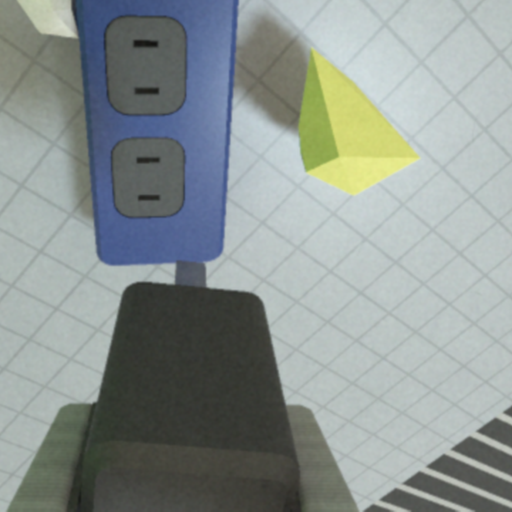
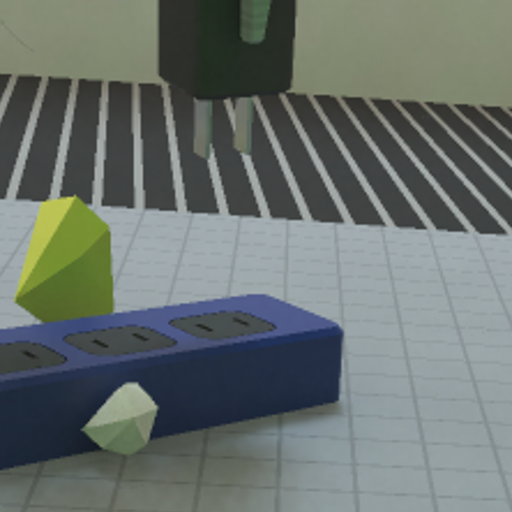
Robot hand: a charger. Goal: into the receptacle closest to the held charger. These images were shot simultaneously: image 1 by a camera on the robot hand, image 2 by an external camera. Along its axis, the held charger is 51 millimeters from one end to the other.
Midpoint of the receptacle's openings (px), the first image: (148, 179)
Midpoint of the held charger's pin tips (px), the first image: (187, 288)
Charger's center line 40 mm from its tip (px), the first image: (183, 461)
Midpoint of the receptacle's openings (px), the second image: (223, 324)
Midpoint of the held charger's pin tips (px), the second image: (222, 154)
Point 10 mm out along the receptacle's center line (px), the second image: (224, 290)
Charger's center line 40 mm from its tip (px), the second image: (227, 5)
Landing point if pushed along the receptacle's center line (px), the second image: (216, 316)
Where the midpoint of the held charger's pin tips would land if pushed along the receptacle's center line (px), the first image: (174, 189)

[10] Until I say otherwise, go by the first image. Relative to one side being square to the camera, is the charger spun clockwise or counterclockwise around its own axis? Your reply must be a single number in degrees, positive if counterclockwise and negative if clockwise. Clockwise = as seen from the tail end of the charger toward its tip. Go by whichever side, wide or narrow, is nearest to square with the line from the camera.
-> -5.5

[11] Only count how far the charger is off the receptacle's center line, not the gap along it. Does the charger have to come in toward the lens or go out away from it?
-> in

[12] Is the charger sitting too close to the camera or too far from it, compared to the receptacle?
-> Too far

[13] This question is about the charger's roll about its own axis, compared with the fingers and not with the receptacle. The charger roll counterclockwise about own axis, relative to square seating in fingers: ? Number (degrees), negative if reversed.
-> -5.8

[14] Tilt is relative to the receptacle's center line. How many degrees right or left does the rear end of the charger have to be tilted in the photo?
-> 5.4° right.

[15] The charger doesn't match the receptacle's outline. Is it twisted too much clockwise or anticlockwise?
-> clockwise

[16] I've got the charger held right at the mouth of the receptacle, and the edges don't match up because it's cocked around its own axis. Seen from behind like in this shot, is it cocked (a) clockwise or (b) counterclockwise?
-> a

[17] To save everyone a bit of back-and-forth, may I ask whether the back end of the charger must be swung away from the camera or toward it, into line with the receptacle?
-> Away

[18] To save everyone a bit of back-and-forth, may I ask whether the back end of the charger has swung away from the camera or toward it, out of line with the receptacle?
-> Toward
